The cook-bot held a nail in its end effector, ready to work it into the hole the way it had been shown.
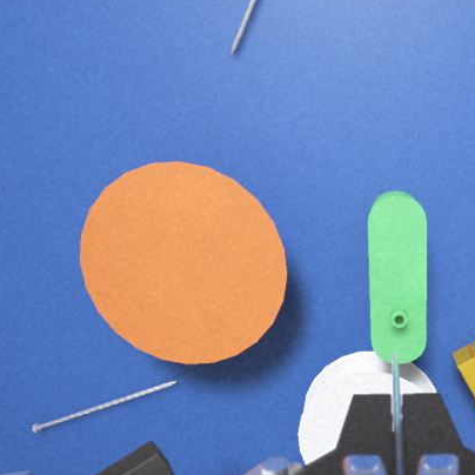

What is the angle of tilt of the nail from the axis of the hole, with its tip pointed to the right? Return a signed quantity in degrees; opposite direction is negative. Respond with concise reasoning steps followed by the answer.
Tip at (395, 351)
50 mm back along its center line: (397, 428)
If it were straight, that would be at (399, 427)
The difference has a component of 1.5 px to the left
At about 4.28 px/mm, that's 1.5 / 4.28 = 0.4 mm
Its back end leans asin(0.4 / 50) = 0° that way
So: 0
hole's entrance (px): (399, 320)
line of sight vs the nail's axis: 21°
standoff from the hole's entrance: 31.8 mm
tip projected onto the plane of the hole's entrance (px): (393, 322)
